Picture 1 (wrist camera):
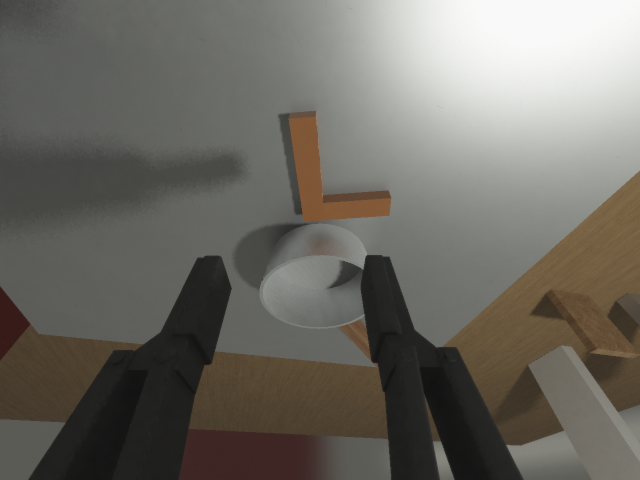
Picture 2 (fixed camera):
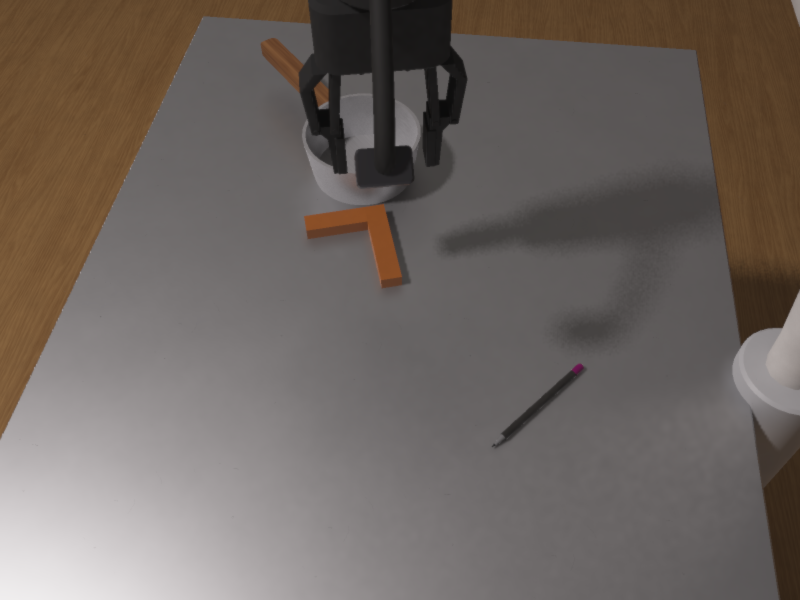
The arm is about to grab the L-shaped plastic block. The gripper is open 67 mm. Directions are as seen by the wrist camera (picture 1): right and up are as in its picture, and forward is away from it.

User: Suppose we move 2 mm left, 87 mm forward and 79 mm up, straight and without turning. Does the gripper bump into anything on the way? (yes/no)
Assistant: no

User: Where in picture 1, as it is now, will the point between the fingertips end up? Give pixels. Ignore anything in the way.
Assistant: [302, 161]

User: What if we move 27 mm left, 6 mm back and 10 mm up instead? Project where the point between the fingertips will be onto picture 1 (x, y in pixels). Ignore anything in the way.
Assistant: [236, 252]

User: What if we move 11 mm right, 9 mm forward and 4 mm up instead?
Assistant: [317, 263]

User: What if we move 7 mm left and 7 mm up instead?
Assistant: [281, 258]

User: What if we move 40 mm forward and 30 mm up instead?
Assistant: [300, 217]
